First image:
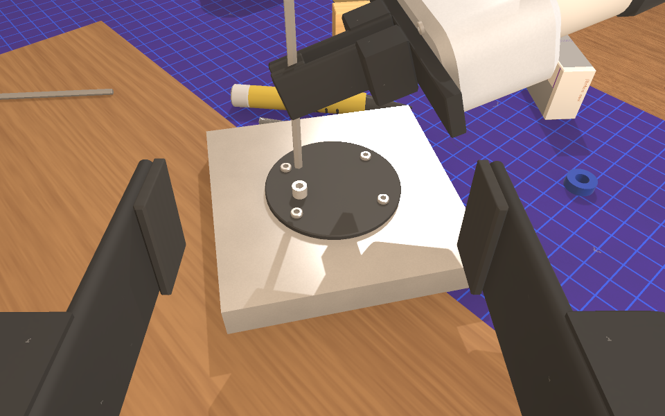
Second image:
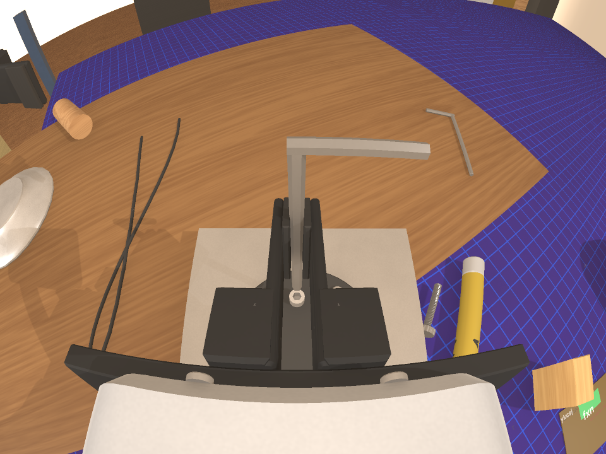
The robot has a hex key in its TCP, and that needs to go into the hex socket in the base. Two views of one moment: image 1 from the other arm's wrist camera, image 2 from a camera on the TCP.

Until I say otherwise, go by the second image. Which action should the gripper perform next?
It's lined up and straight, so slide it straight in.
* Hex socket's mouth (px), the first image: (299, 185)
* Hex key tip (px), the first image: (298, 166)
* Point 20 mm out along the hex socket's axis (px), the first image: (297, 155)
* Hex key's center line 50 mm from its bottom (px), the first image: (293, 76)
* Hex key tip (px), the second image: (297, 287)
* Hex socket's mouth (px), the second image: (296, 296)
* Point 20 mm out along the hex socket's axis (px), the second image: (297, 281)
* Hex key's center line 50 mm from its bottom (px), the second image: (296, 229)
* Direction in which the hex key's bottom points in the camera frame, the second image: [-0.02, 0.53, 0.85]
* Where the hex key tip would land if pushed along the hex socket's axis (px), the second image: (296, 296)
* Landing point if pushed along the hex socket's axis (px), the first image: (299, 185)
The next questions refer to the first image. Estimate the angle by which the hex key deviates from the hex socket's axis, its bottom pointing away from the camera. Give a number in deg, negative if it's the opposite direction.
0.1
